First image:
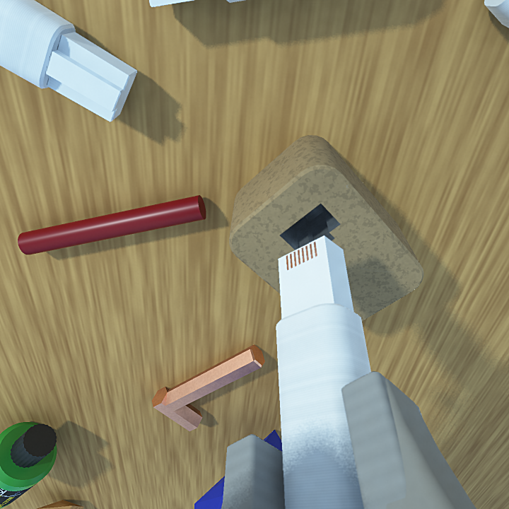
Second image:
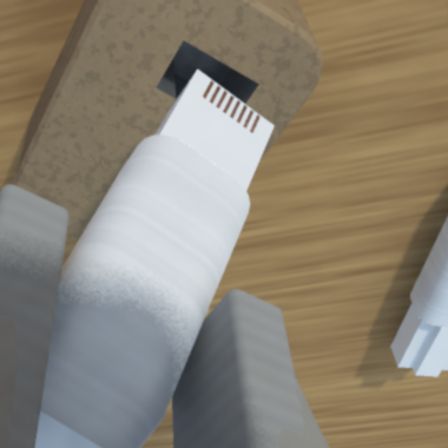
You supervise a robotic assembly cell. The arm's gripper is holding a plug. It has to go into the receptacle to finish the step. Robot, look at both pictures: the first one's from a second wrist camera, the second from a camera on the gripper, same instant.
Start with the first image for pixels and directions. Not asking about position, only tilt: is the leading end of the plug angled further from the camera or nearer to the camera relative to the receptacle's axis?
Nearer
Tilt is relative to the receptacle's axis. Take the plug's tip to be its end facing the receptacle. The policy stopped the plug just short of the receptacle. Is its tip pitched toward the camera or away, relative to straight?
Its tip is pitched toward the camera.
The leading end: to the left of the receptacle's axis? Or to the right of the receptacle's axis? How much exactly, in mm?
Left, 0.8 mm
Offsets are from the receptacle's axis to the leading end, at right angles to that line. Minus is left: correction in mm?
0.8 mm
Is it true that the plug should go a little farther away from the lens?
Yes
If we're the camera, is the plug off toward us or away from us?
toward us
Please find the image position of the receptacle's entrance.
(309, 229)
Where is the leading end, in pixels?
(310, 253)
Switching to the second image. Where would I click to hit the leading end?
(222, 115)
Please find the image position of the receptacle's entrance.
(207, 86)
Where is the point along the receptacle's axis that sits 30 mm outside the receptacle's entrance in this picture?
(223, 205)
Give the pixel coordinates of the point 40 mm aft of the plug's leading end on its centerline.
(99, 358)
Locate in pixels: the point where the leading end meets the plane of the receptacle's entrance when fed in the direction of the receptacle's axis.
(215, 74)
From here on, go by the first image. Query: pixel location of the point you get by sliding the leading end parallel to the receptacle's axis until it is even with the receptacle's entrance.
(304, 224)
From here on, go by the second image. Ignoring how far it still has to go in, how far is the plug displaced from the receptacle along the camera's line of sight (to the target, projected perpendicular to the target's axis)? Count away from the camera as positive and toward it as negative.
-1.3 mm
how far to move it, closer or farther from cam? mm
farther, 1.3 mm
